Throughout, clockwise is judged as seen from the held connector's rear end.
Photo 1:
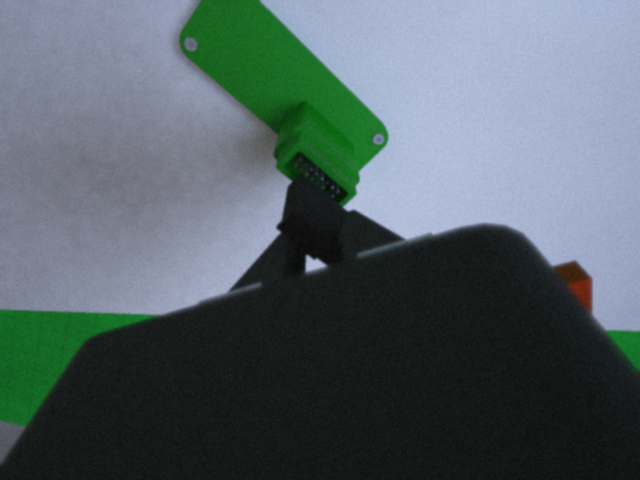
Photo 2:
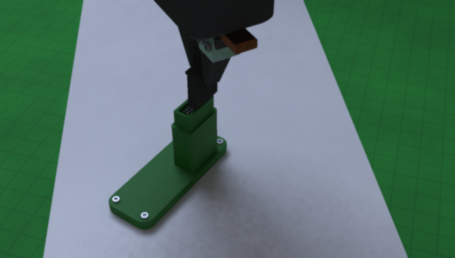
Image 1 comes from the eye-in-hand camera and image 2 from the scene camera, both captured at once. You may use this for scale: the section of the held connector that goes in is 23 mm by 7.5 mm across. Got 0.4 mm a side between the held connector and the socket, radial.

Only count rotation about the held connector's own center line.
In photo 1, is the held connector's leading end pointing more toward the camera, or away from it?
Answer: away

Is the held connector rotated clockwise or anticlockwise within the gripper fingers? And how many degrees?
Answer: 27 deg anticlockwise

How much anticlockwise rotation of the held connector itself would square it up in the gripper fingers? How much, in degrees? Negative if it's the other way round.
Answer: -27
